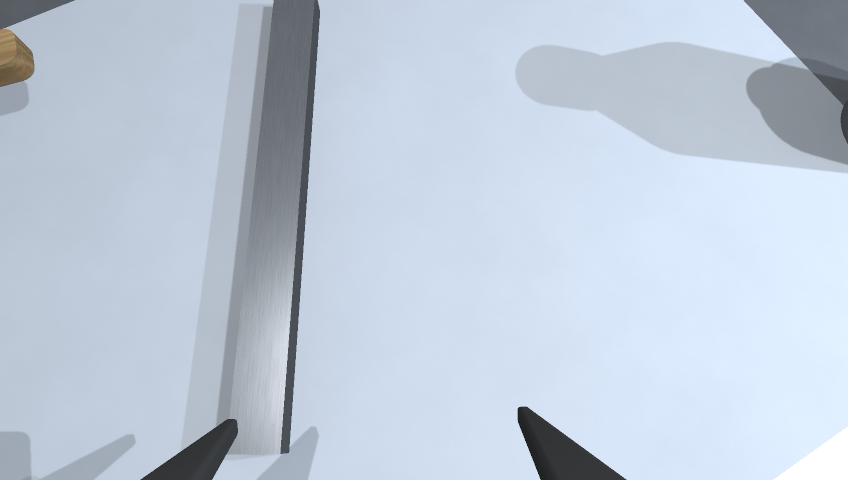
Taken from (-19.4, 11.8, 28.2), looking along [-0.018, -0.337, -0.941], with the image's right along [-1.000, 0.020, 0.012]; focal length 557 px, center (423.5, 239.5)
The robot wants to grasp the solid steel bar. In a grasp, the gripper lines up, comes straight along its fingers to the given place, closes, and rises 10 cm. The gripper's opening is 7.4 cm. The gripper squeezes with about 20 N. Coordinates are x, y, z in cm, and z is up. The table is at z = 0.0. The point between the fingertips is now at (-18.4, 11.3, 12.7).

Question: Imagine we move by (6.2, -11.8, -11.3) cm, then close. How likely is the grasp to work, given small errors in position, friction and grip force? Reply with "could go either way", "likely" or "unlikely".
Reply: likely

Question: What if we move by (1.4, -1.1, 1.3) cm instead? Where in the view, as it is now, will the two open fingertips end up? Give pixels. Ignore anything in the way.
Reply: (168, 379) and (466, 366)

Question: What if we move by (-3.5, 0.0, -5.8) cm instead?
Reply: (384, 427) and (587, 419)

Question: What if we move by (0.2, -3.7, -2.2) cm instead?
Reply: (263, 308) and (492, 299)

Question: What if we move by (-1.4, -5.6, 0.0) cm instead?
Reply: (303, 228) and (550, 220)
